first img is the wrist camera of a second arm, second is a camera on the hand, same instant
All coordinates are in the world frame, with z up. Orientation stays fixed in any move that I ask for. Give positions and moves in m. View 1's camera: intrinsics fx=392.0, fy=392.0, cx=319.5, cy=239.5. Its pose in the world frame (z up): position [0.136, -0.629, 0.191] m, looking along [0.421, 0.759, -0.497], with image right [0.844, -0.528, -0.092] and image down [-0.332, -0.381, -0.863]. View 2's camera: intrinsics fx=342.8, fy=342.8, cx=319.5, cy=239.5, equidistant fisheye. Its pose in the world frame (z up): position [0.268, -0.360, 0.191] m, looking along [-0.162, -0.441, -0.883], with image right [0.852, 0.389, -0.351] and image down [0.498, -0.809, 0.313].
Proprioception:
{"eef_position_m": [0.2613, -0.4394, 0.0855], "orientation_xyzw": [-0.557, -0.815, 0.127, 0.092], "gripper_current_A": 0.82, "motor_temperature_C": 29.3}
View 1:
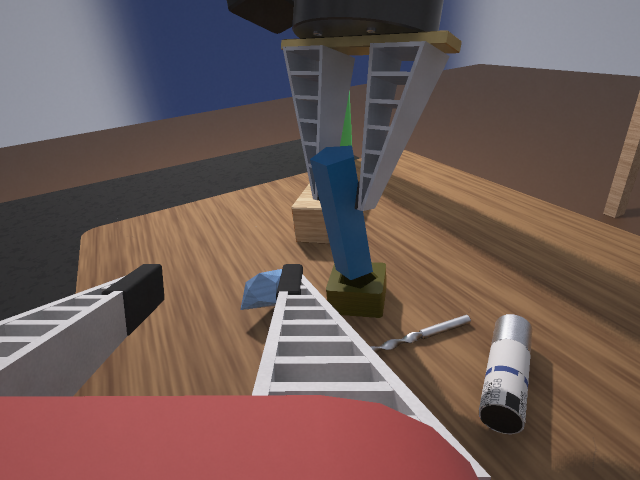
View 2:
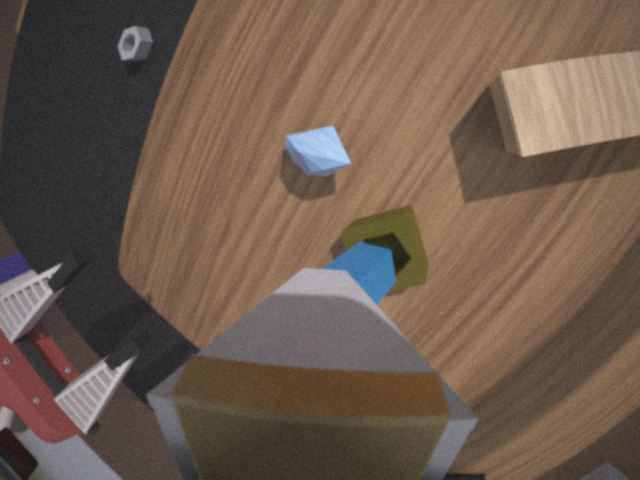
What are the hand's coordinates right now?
[0.2613, -0.4394, 0.0855]
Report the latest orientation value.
[-0.557, -0.815, 0.127, 0.092]
